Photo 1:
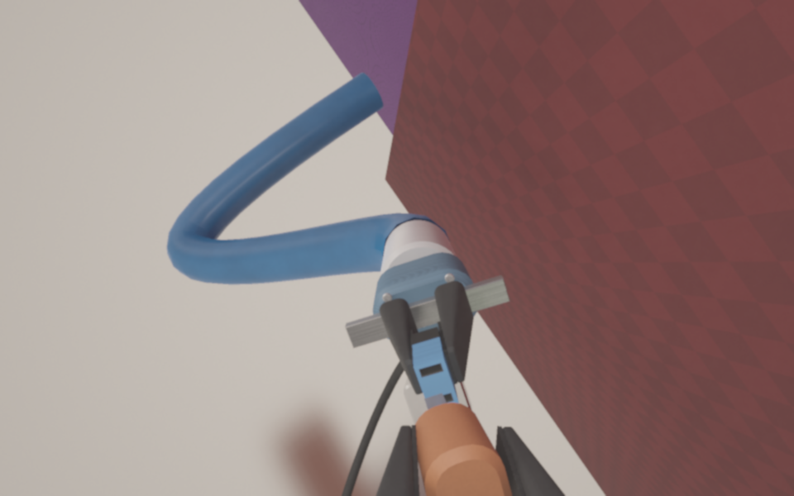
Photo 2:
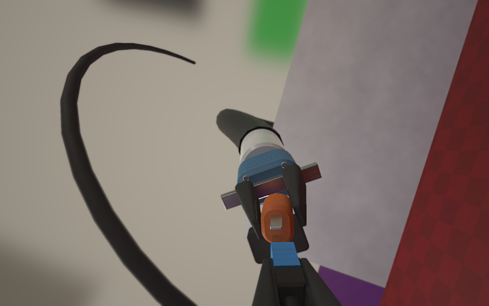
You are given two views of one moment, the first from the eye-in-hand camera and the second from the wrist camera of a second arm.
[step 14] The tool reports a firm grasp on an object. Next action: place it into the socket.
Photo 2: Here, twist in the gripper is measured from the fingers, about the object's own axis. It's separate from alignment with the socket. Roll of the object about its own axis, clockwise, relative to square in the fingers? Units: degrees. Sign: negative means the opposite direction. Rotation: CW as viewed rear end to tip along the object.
-16

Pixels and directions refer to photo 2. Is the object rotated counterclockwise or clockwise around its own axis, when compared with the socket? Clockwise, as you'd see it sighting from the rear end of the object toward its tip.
Clockwise

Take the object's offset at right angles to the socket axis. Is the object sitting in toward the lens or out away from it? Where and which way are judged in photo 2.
in

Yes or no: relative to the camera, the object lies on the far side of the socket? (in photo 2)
No

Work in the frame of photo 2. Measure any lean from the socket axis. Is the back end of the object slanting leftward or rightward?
It slants rightward.

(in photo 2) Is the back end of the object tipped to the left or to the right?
right

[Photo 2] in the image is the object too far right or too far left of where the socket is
too far left

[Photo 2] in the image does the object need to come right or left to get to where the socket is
right

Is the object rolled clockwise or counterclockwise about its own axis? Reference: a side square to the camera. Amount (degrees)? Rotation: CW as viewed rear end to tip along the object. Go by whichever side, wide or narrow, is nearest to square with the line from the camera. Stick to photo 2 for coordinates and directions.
6 deg clockwise

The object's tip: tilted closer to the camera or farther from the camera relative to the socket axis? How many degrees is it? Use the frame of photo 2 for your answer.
7 deg closer
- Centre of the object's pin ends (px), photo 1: (438, 414)
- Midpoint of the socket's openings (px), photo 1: (436, 385)
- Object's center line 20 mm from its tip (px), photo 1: (452, 450)
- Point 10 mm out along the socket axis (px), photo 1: (438, 402)
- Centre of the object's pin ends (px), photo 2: (276, 239)
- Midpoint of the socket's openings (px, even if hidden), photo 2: (281, 258)
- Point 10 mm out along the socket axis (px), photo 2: (279, 246)
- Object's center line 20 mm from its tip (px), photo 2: (277, 223)
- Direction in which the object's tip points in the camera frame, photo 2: [-0.16, 0.16, -0.97]
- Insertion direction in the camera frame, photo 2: [-0.01, 0.26, -0.97]
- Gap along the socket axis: 0.0118 m
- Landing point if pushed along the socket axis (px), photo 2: (279, 253)
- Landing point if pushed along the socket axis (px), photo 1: (435, 393)
